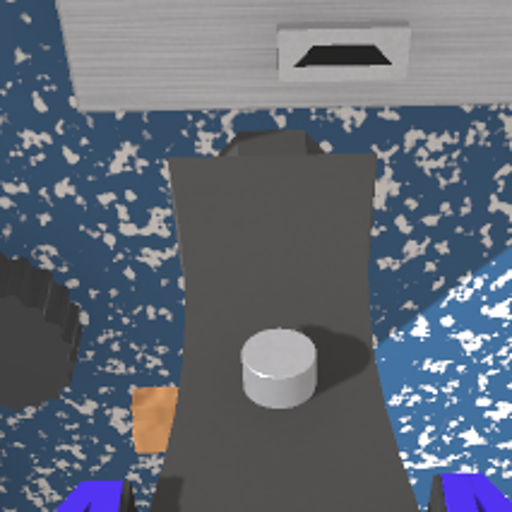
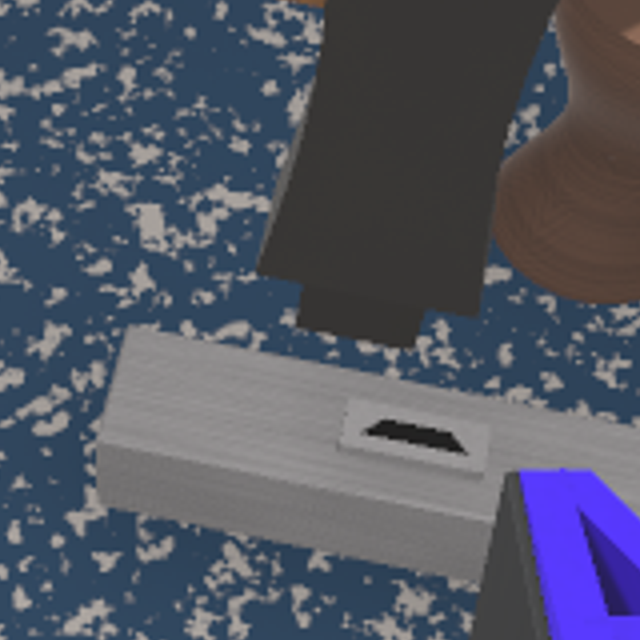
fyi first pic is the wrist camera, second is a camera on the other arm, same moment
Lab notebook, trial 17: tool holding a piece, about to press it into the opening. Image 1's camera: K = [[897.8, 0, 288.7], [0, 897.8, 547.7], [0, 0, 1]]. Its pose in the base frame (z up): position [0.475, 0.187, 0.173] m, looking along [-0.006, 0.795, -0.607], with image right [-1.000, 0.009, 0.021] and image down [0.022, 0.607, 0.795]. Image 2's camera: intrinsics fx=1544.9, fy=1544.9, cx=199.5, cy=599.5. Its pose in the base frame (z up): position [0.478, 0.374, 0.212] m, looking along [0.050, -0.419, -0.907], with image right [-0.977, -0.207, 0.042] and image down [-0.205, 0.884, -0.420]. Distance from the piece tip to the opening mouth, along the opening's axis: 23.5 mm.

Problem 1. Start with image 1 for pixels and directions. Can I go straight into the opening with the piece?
Not yet. Shift the piece 11.9 mm right. Then slide it straight in.
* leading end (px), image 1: (271, 140)
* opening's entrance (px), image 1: (343, 55)
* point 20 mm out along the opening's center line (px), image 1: (351, 118)
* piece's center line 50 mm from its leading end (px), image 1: (278, 372)
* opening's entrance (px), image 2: (415, 434)
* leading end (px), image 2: (355, 330)
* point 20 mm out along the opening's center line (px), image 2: (441, 356)
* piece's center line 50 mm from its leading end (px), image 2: (424, 44)
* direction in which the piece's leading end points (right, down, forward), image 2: [-0.05, 0.42, 0.91]
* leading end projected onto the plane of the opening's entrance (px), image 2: (333, 425)
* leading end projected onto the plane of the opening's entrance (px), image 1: (270, 64)
